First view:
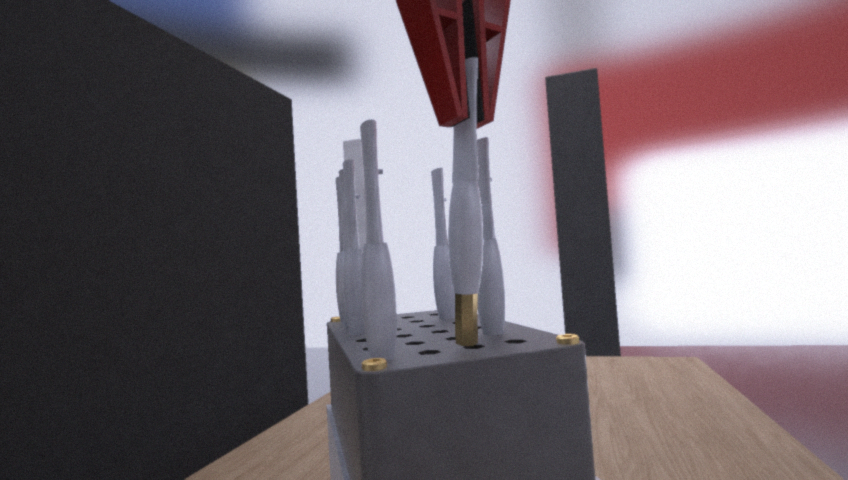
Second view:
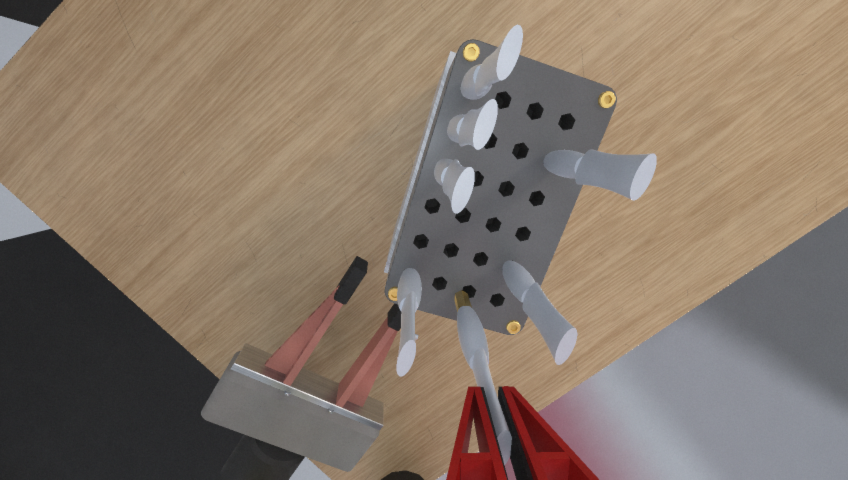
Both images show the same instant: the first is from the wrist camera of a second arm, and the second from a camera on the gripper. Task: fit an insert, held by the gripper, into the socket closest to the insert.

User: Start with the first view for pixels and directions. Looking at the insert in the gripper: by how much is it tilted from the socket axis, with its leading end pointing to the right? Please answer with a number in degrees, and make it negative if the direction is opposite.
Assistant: -3.4
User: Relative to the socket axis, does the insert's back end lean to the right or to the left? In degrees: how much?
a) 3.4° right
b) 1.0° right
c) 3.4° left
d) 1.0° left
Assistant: a
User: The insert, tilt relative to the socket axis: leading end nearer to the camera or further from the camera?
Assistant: Further
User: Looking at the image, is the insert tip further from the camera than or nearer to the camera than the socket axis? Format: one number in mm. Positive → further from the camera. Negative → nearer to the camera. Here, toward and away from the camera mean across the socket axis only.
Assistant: -3.7
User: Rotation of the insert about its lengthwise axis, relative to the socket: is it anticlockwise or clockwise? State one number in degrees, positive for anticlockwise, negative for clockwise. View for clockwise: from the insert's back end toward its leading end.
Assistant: +15.1
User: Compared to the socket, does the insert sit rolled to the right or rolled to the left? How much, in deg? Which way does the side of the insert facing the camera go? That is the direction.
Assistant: 15.1° right
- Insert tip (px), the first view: (466, 343)
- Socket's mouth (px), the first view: (473, 346)
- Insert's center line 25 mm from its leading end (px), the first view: (465, 263)
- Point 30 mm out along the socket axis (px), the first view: (467, 253)
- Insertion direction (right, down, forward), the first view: [0.07, 1.00, -0.04]
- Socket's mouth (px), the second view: (468, 291)
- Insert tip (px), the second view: (460, 296)
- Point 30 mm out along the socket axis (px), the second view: (478, 320)
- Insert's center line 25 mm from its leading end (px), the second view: (468, 324)
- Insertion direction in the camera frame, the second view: [-0.02, -0.26, 0.97]
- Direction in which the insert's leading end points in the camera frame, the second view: [-0.04, -0.33, 0.94]
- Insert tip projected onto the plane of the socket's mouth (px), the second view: (460, 294)
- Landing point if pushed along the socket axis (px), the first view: (467, 349)
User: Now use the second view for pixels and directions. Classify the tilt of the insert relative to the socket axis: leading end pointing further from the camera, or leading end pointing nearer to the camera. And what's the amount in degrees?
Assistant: 4.2° nearer
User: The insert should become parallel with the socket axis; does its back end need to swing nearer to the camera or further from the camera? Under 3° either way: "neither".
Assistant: Nearer
